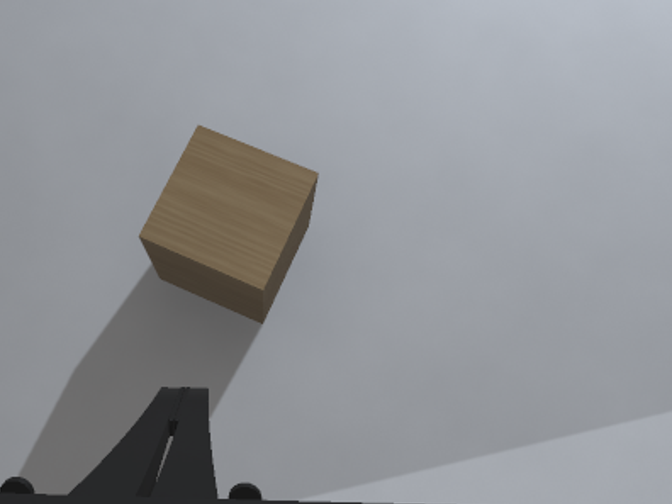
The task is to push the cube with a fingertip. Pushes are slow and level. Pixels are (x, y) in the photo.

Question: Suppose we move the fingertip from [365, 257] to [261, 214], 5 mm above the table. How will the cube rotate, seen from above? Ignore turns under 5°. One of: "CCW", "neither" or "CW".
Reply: CCW
